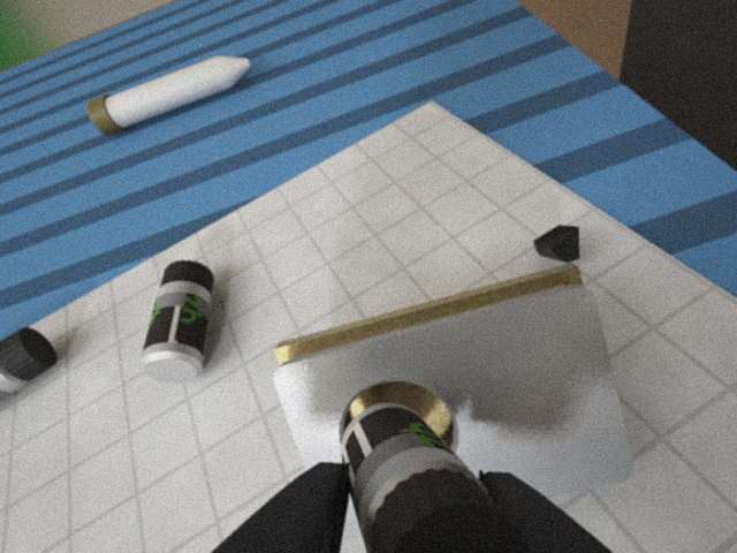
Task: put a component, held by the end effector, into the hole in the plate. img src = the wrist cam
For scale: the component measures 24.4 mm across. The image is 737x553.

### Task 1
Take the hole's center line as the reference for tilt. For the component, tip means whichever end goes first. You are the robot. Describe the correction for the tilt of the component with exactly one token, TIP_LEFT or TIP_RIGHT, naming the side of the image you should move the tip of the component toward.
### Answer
TIP_RIGHT
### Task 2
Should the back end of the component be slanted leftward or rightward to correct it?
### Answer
It should be slanted leftward.
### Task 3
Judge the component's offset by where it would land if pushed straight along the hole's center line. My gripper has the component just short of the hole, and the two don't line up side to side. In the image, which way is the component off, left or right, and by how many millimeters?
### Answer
Left, 3.5 mm
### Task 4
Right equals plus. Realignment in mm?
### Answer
3.5 mm
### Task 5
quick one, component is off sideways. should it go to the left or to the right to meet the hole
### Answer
to the right
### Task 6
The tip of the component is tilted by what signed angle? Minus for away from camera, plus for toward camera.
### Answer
-11°
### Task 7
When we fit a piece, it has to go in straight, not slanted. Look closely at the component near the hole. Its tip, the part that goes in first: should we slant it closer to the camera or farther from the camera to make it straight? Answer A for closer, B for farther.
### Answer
A
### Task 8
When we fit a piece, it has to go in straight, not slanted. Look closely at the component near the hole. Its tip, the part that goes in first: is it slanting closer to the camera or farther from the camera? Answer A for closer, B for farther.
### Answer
B
